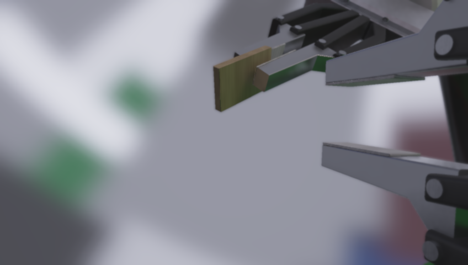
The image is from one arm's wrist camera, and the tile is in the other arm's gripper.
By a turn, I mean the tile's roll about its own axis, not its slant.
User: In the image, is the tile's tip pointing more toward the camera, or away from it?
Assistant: toward

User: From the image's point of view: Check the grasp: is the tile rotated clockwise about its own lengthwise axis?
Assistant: no
